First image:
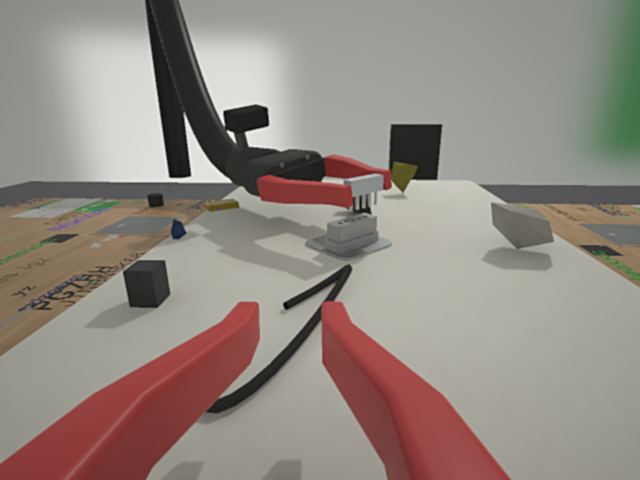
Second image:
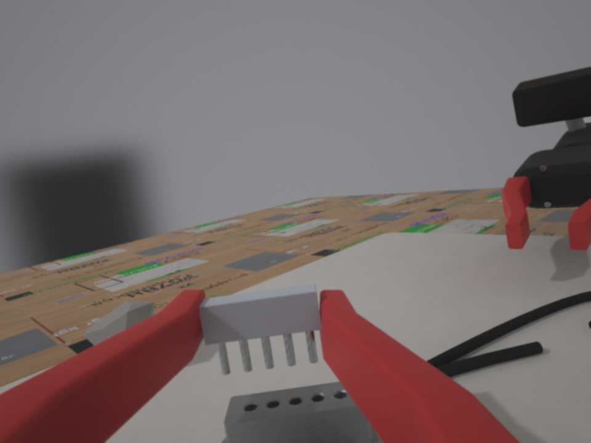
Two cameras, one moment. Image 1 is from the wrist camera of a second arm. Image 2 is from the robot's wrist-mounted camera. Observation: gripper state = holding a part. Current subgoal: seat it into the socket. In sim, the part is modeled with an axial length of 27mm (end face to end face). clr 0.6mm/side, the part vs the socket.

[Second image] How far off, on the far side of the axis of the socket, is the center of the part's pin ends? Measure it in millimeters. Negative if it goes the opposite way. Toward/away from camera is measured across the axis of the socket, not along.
6.5
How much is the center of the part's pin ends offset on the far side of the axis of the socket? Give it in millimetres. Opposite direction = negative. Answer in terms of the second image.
6.5
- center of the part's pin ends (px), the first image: (363, 207)
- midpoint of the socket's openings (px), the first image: (352, 219)
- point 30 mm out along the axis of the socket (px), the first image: (353, 186)
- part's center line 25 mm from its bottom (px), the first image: (364, 179)
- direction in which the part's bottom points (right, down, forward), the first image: [0.02, 0.94, 0.34]
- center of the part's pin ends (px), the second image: (270, 367)
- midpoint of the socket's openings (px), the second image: (295, 400)
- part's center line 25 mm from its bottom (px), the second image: (259, 301)
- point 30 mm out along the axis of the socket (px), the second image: (282, 320)
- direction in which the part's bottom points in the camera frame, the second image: [0.14, 0.98, 0.14]
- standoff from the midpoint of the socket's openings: 10.9 mm
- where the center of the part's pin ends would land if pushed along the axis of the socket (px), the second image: (274, 394)
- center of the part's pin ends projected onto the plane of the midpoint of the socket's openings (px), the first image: (363, 219)
